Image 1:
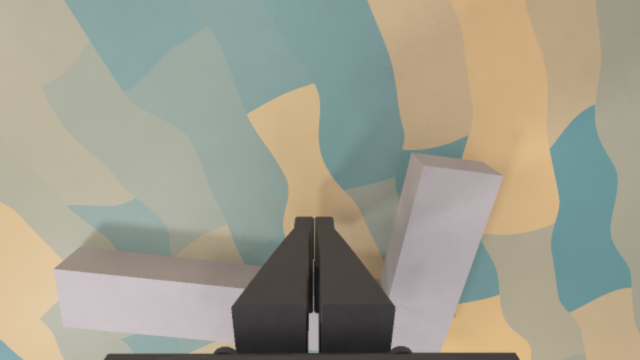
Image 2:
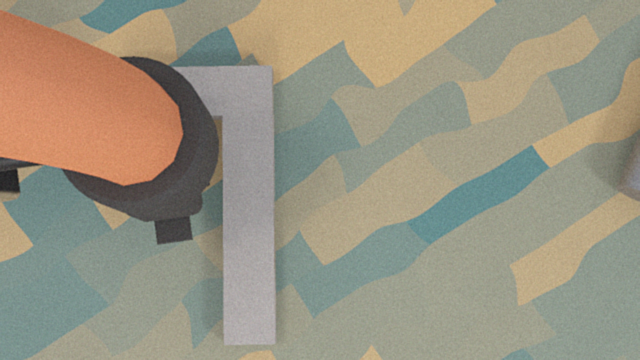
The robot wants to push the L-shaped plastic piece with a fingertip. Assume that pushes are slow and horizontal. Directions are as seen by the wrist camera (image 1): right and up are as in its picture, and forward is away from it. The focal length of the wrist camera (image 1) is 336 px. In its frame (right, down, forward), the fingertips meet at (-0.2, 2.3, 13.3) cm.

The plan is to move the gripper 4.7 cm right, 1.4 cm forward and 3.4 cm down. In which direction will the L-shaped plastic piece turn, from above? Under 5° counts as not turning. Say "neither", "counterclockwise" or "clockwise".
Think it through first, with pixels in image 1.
The push goes from (314, 237) to (423, 309).
In image 1, it goes mostly right.
The center of mass is at (306, 287).
The push's line passes above the center of mass.
Pushing right, above the center of mass, turns it clockwise.
Answer: clockwise

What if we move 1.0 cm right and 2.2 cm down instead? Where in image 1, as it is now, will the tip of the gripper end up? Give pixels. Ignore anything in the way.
(339, 292)

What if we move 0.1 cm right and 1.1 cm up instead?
(317, 210)

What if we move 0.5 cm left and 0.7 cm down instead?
(300, 255)

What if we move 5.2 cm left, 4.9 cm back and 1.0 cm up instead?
(102, 231)

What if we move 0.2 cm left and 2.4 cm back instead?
(308, 249)
